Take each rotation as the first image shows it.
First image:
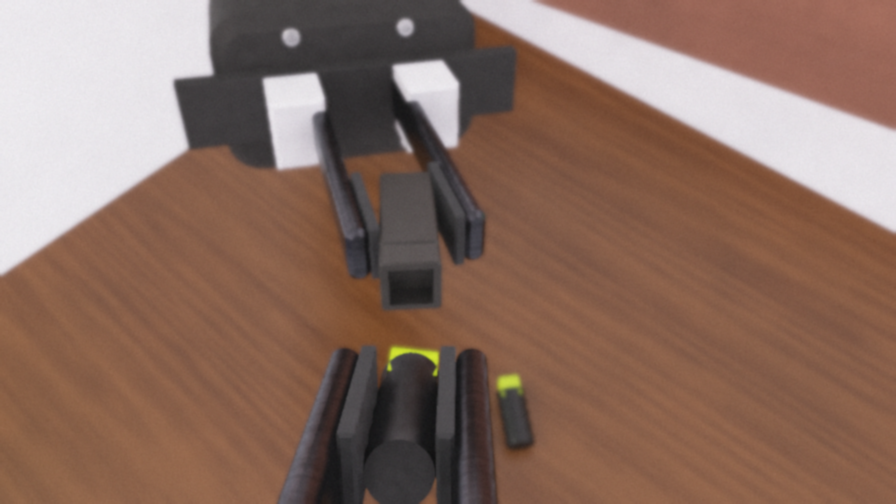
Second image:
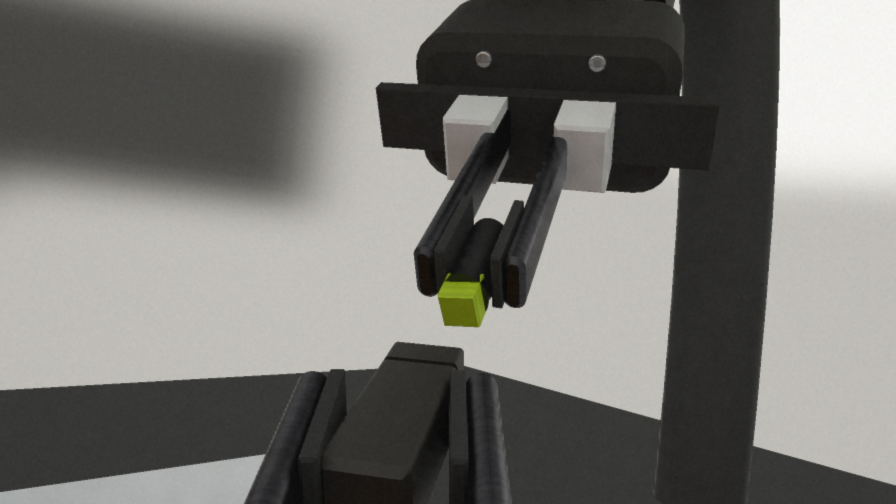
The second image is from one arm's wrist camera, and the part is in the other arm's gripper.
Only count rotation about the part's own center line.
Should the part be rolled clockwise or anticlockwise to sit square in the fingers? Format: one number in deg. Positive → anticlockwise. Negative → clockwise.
7
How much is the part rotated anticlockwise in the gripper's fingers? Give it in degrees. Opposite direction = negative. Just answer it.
-7
